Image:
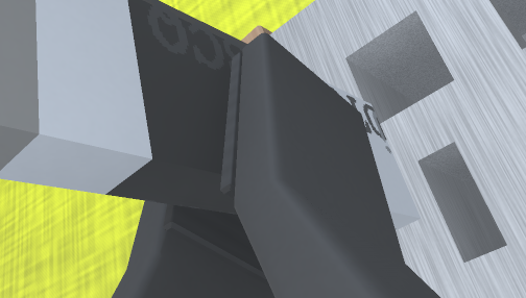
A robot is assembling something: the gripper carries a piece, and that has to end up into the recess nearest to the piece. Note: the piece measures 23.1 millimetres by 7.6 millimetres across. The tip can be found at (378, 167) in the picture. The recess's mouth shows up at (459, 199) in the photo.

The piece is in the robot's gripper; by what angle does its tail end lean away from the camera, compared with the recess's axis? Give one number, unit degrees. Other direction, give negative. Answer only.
1
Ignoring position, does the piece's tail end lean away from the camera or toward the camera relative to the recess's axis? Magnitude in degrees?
away, 1°
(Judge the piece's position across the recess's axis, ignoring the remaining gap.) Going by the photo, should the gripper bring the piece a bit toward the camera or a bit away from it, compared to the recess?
A bit toward the camera, 1.3 mm.
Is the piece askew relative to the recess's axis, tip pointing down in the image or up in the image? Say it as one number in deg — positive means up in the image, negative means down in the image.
1
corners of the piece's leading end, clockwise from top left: (345, 126), (371, 109), (417, 216), (387, 231)
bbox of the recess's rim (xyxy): [417, 141, 507, 262]
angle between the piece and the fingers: 68°
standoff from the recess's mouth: 36.4 mm
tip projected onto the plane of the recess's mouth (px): (454, 196)
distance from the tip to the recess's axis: 1.3 mm
